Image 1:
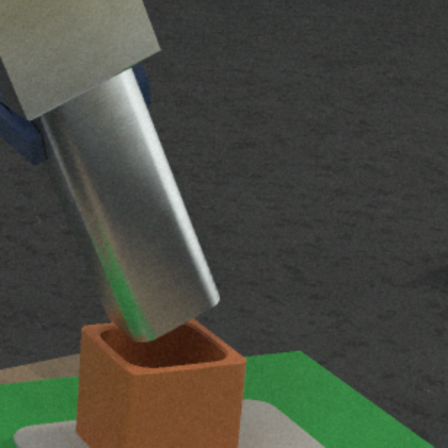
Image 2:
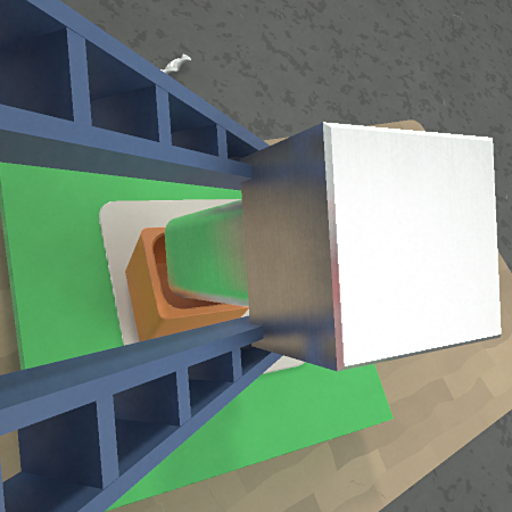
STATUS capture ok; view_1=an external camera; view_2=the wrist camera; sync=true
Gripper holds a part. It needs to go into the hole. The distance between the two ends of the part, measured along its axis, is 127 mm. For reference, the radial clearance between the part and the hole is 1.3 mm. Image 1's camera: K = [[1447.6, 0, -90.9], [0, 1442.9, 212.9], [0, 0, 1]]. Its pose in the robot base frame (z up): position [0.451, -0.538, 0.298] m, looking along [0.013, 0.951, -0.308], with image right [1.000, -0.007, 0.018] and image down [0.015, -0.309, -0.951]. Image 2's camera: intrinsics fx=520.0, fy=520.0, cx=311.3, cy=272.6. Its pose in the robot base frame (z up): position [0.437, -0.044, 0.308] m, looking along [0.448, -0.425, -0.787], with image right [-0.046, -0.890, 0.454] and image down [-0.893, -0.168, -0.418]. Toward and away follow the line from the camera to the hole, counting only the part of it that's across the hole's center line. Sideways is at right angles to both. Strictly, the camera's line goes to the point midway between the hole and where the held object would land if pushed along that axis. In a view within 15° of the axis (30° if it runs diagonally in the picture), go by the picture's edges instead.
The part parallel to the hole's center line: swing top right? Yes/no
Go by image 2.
No
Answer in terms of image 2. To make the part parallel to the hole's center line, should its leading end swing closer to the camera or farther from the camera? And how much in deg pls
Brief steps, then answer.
Leading end at (205, 255)
50 mm back along its center line: (258, 252)
If it were straight, that would be at (249, 189)
The difference has a component of 38.7 px closer to the camera
At about 2.38 px/mm, that's 38.7 / 2.38 = 16.3 mm
Its top leans asin(16.3 / 50) = 19° that way, so its leading end points farther from the camera
Answer: 19 degrees closer
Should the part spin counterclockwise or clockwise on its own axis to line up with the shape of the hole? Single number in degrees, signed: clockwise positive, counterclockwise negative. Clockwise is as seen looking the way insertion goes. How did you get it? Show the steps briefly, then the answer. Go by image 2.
Across its leading end, its midline runs from (202, 216) to (208, 294)
Matched to the hole, that would run from (201, 216) to (208, 294)
So it's rolled about 1° clockwise
Answer: -1
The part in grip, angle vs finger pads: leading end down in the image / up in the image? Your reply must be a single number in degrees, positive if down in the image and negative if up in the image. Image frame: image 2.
0
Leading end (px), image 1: (162, 305)
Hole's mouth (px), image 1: (162, 343)
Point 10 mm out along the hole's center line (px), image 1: (164, 315)
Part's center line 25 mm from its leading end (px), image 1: (136, 243)
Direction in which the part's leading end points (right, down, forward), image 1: [0.40, 0.84, 0.38]
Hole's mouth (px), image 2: (198, 268)
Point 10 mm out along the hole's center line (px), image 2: (205, 257)
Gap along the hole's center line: 12.9 mm
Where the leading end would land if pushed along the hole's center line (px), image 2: (196, 269)
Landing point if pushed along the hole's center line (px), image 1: (159, 341)
